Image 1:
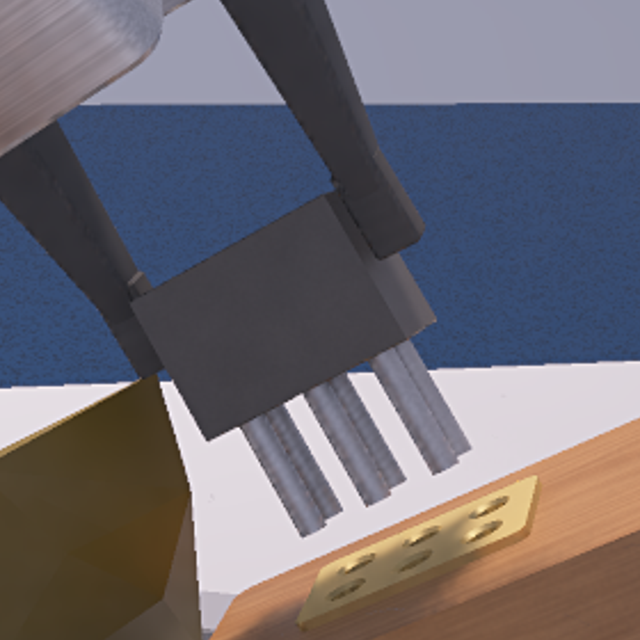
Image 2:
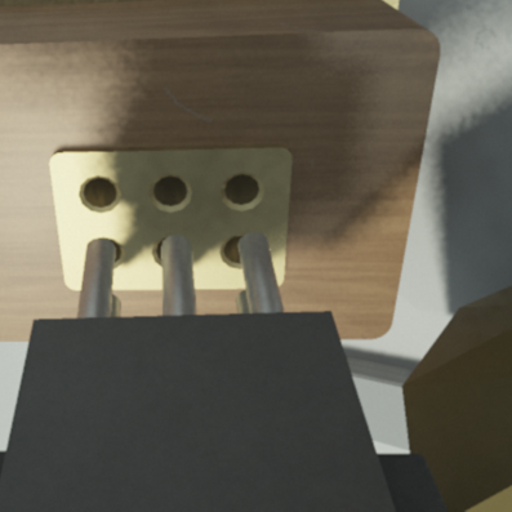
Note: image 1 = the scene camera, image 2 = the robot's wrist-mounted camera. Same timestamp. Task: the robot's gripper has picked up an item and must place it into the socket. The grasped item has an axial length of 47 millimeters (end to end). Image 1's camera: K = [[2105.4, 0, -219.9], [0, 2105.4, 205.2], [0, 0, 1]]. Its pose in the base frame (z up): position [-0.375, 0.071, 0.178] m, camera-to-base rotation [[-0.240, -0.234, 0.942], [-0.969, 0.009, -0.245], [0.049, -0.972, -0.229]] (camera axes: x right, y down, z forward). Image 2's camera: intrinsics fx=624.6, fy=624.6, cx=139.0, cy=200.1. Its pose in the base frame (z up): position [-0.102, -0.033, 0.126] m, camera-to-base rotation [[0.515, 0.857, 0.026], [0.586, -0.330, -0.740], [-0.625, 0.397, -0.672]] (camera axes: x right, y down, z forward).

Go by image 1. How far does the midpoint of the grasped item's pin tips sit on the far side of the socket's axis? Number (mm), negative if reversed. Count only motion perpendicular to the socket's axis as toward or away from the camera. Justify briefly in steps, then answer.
Image 1: tip at (387, 493), socket at (417, 548)
Image 2: tip at (177, 274), socket at (171, 224)
Let g be the gap along the axis, d the offset away from image 1's camera, and s the offset to the right in image 1
s ≈ 0.3 mm
In image 1 it looks 9.9 mm out along the axis: 0.97 g + 0.24 d = 9.9
In image 2 it looks 8.3 mm out along the axis: 0.51 g + 0.82 d + 0.27 s = 8.3
Solving: g = 9.1 mm, d = 4.3 mm
=> 4.3
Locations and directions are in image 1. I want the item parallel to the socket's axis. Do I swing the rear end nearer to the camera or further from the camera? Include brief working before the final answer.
If it were straight, the item would be seen about 78° from end-on
It's seen about 85° from end-on
Its rear end leans 85 - 78 = 7° further from the camera, so its tip points nearer to the camera
=> nearer
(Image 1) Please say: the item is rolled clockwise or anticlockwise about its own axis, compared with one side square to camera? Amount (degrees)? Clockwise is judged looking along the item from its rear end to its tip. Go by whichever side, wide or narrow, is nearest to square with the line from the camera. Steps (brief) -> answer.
Across its tip, its midline runs from (314, 528) to (462, 457)
Square to the camera, that would run from (311, 531) to (463, 454)
So it's rolled about 16° clockwise
=> 16 degrees clockwise
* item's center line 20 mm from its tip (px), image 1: (325, 384)
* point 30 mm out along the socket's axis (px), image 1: (323, 386)
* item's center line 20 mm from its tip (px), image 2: (182, 374)
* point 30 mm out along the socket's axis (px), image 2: (169, 340)
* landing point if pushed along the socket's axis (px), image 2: (177, 244)
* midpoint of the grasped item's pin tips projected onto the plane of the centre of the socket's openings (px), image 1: (415, 542)
